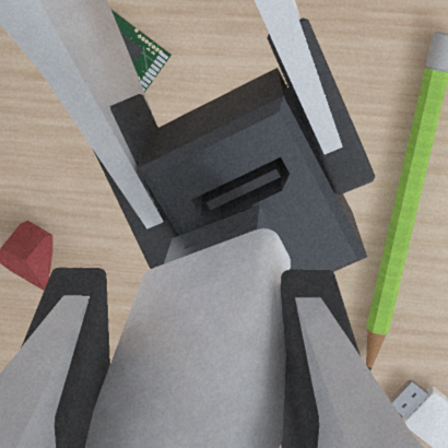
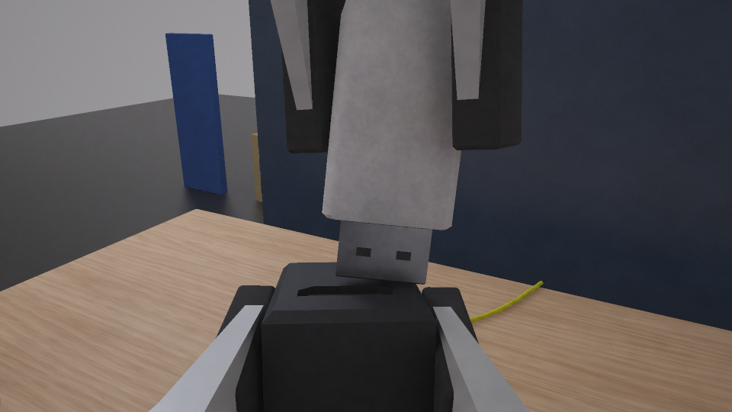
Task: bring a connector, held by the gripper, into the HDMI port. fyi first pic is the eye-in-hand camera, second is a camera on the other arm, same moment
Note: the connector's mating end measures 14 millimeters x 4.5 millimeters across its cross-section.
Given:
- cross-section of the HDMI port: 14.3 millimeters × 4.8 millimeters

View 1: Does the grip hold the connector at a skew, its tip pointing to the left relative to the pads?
no
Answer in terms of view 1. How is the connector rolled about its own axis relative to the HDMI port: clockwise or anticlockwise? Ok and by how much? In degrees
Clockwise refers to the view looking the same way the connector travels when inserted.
clockwise, 2°
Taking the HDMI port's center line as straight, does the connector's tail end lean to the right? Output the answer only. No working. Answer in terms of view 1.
no
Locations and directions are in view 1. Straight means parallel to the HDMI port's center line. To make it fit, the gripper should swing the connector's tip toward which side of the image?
Left
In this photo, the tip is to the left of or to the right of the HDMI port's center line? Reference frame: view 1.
left
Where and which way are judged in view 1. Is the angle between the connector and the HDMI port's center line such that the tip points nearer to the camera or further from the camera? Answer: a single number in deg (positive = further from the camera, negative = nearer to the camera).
-3
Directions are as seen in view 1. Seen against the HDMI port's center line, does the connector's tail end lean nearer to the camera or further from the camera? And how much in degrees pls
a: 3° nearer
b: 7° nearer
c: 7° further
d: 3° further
d
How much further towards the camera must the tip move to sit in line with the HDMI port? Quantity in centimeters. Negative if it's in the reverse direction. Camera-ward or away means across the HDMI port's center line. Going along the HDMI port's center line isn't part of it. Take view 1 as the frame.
0.62
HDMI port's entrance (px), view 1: (243, 192)
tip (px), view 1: (222, 233)
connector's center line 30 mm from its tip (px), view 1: (191, 380)
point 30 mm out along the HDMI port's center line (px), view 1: (245, 315)
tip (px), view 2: (379, 276)
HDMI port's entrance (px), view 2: (345, 290)
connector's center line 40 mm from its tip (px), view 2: (409, 15)
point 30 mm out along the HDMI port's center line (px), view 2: (345, 85)
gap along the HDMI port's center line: 0.08 cm
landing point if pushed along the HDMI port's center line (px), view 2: (379, 282)
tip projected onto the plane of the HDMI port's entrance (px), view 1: (222, 231)
